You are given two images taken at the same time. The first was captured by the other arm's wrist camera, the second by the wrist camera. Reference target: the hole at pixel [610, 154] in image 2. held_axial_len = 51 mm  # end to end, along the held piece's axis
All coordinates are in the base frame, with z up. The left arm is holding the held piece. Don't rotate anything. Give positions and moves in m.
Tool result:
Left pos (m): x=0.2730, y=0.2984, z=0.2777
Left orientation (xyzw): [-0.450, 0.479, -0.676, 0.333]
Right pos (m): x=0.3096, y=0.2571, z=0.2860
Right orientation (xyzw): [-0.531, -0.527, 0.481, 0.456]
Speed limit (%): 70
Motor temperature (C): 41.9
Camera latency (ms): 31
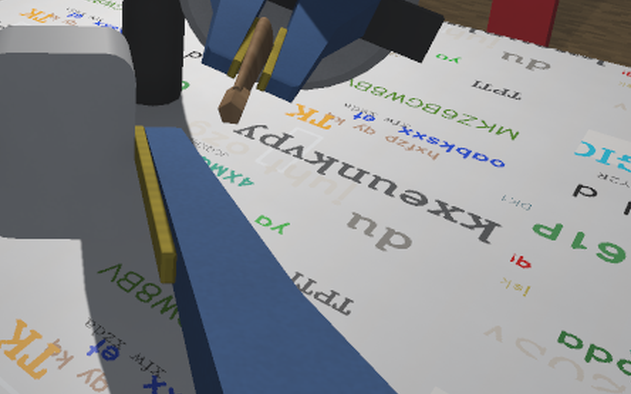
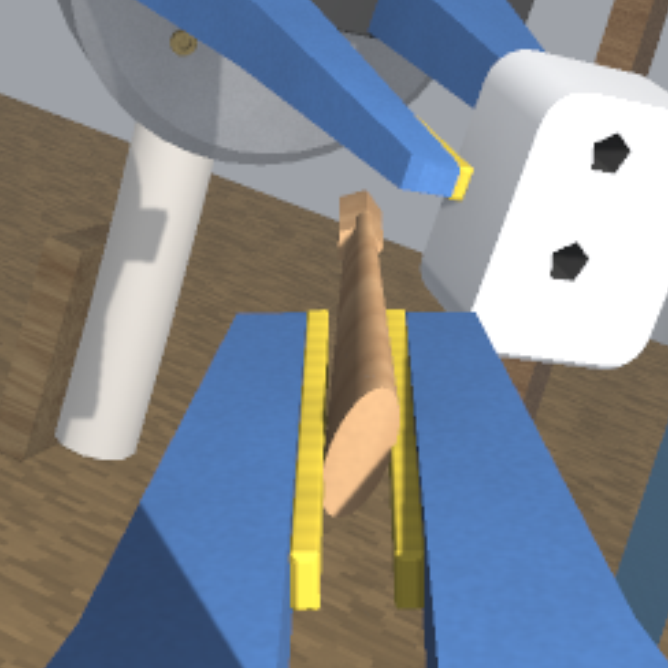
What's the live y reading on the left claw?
0.2984
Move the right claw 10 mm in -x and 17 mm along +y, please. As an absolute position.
x=0.2996, y=0.2741, z=0.2860
